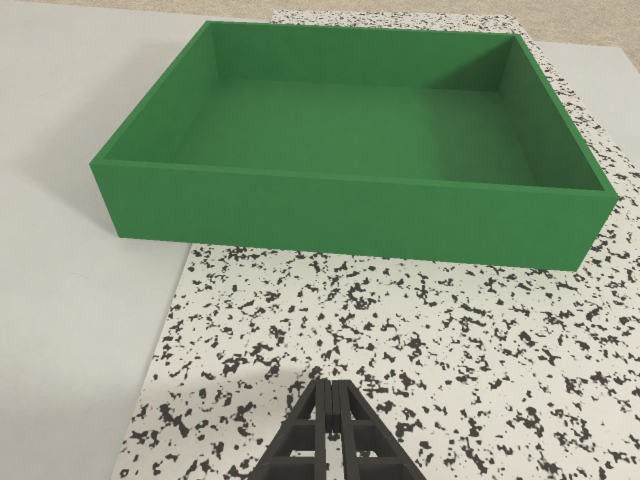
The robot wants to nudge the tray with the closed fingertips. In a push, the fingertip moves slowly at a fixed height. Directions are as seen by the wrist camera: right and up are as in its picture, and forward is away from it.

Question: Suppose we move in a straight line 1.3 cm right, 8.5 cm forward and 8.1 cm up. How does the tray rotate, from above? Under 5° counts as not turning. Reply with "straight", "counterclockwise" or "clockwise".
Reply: straight
